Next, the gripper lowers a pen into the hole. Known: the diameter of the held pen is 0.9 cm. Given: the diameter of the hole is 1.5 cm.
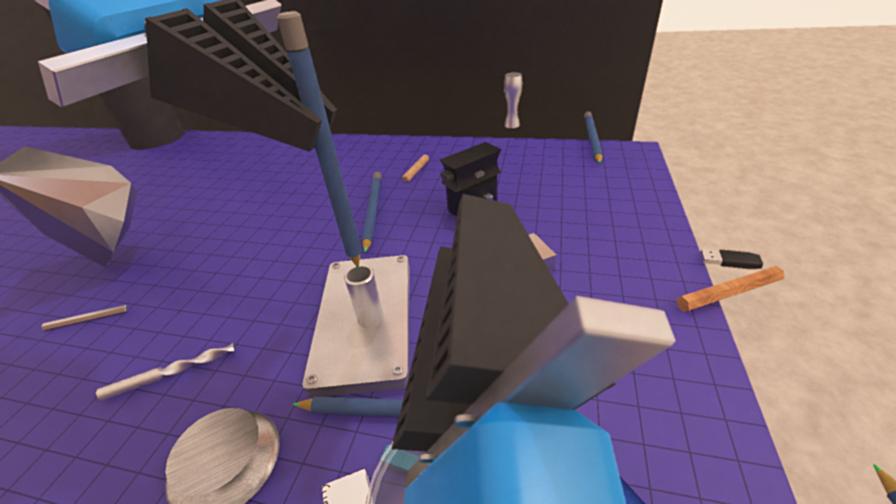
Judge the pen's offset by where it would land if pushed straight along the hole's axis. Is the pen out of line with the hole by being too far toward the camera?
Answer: Yes

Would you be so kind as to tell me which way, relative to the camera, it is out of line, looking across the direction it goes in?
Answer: Toward the camera
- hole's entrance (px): (358, 274)
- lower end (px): (358, 268)
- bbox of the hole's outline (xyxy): [346, 266, 370, 282]
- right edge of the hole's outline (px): (370, 270)
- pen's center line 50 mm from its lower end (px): (338, 195)
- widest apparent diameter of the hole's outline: 25 px
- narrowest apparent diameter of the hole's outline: 15 px
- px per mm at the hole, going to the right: 1.7
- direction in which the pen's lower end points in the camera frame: [0.07, 0.78, 0.62]
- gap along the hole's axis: 0.0095 m
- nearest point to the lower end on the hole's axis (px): (355, 262)
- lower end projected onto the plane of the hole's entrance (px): (361, 279)
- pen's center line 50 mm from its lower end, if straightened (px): (338, 195)
